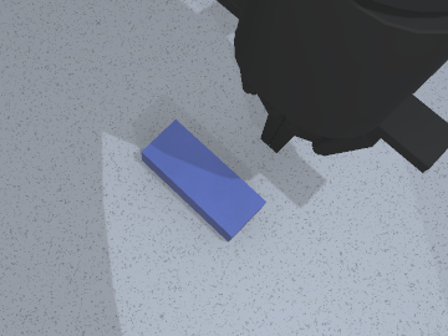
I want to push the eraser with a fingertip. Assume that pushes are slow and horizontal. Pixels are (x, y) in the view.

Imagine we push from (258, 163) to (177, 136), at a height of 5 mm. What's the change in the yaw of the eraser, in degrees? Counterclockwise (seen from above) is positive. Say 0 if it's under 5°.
12
